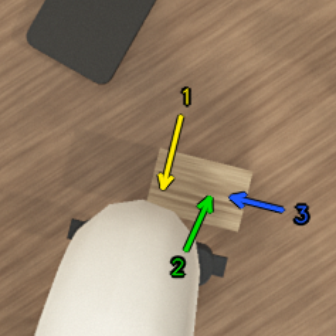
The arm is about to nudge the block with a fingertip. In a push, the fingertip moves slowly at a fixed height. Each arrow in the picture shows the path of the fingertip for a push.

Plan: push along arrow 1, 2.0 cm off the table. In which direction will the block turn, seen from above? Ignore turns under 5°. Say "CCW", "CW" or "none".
CCW
